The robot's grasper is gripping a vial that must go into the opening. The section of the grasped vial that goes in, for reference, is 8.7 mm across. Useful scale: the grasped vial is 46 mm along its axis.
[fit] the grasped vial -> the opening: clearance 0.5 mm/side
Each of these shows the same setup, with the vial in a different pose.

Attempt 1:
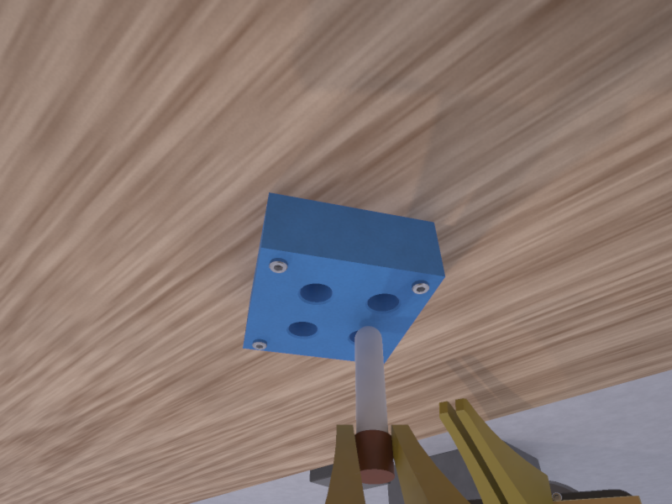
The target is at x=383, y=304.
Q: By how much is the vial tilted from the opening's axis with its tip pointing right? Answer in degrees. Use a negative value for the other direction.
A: 1

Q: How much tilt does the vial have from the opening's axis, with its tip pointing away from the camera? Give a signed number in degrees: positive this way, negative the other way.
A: 5

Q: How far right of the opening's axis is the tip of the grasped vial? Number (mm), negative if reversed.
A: -5

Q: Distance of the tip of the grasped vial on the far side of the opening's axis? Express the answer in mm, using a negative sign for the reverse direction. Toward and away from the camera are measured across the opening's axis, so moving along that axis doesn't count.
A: 11

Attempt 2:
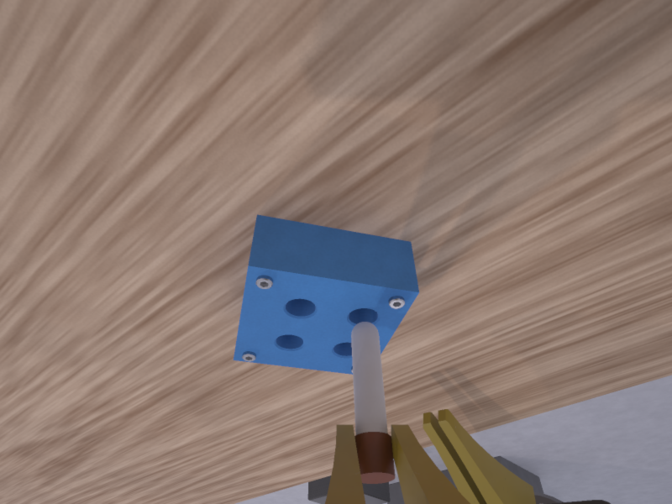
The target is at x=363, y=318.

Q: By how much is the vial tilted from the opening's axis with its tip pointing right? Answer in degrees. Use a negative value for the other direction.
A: -1

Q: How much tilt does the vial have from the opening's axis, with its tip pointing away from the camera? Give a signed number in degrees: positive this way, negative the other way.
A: -2

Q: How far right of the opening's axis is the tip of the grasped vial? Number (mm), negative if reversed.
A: 0

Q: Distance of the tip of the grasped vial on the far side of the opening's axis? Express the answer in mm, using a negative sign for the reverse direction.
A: -2

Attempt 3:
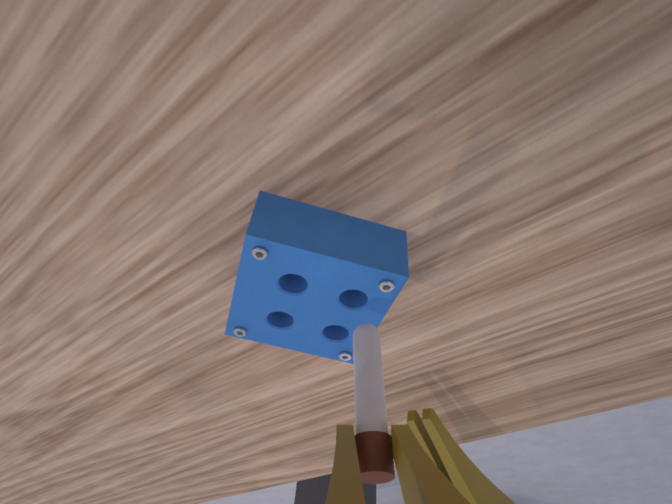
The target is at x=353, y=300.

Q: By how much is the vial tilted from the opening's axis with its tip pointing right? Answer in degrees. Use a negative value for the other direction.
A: -4

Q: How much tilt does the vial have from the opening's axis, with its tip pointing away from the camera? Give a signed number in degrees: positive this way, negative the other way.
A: -3

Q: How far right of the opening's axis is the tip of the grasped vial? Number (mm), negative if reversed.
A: 4

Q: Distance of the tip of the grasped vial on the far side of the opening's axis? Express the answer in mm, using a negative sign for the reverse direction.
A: 0

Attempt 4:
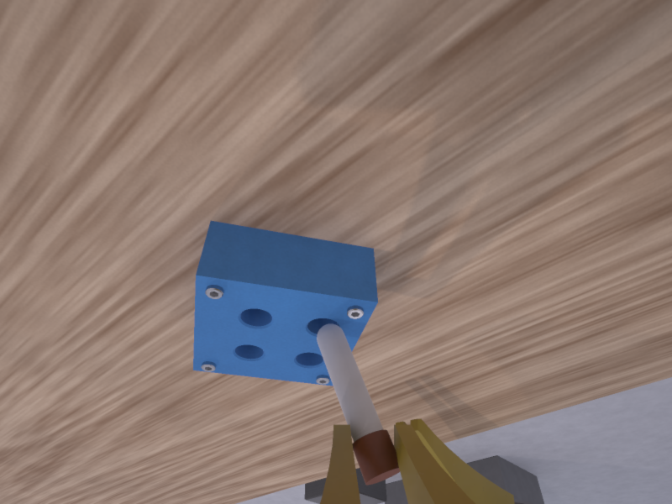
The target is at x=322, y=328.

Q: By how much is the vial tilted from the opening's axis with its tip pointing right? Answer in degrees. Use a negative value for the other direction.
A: -20

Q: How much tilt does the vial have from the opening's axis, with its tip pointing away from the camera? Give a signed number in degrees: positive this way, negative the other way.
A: -5

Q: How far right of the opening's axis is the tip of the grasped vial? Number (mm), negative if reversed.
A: 1

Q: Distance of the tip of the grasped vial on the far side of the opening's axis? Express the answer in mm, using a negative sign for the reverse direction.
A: -2

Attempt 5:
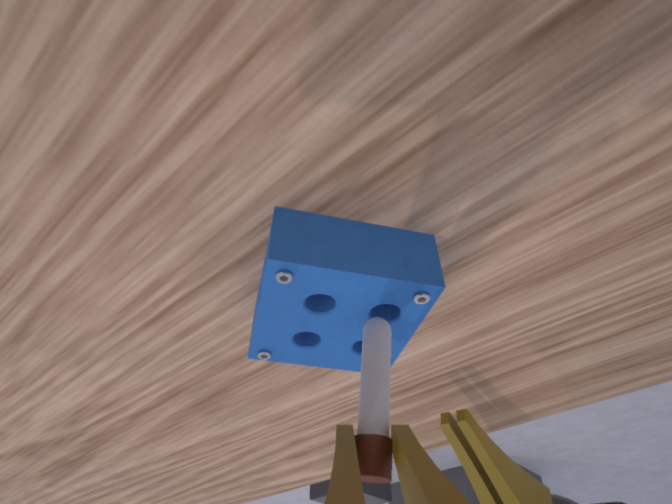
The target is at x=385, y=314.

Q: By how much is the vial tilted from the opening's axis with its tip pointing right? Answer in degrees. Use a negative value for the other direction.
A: 6

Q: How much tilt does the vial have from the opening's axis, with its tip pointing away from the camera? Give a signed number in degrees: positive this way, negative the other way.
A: -7

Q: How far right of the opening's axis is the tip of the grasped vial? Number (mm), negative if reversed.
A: -3

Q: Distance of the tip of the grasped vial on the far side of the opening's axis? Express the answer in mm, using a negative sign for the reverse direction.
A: 0

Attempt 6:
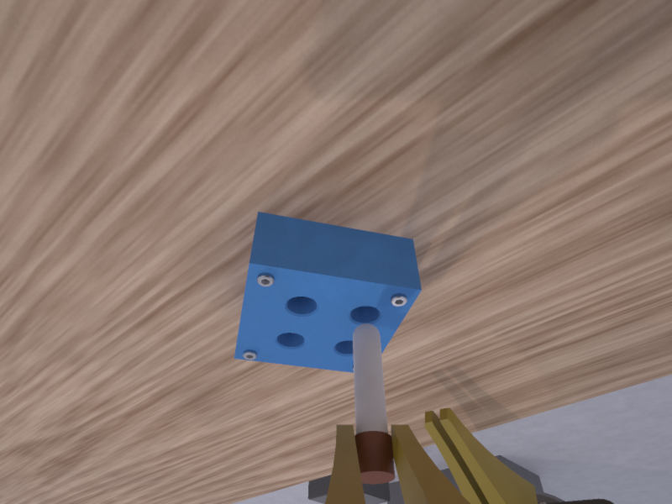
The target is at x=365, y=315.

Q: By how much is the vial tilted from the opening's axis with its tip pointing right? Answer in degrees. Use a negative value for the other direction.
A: 0

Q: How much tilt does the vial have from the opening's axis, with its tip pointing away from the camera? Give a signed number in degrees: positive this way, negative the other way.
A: 0

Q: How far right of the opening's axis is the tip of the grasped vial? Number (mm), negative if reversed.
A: 0

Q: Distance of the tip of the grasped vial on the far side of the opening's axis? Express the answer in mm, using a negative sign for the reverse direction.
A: 0

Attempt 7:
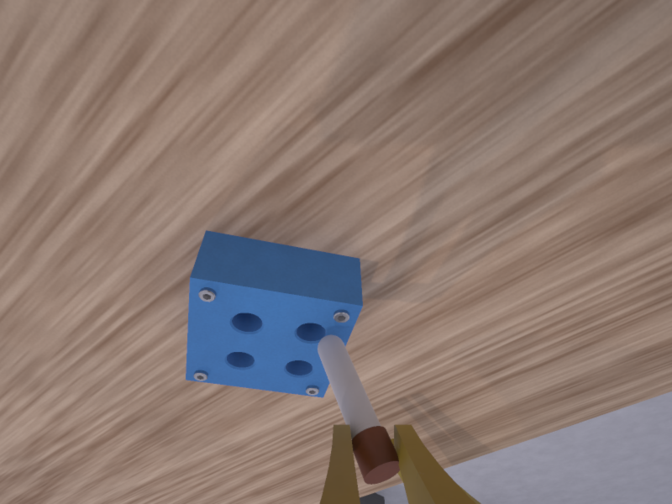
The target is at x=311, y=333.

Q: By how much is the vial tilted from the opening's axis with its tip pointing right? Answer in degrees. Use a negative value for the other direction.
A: -19

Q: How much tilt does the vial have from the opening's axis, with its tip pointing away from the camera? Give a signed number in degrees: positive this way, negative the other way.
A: 3

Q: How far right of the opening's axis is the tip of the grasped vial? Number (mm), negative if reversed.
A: 5

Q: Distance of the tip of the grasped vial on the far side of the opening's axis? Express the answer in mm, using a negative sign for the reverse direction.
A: 0

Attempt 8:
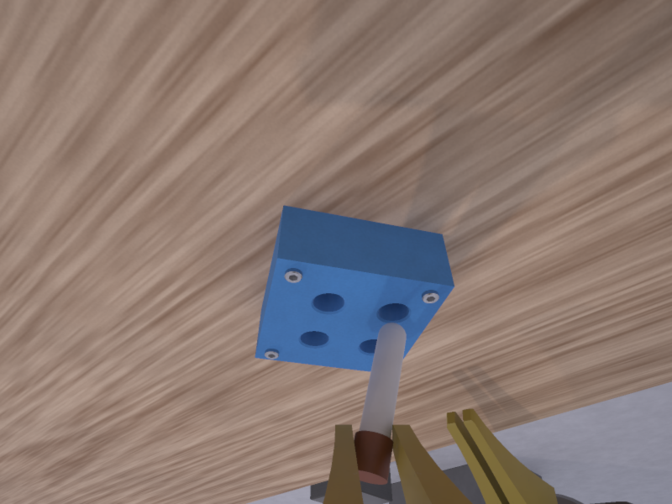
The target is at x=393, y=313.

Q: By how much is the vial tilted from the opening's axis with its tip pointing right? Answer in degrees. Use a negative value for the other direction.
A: 14

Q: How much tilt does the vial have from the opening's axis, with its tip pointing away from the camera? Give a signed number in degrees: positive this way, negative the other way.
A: -1

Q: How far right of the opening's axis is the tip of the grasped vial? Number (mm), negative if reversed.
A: 0

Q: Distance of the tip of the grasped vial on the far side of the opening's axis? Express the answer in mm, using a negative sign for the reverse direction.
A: 3
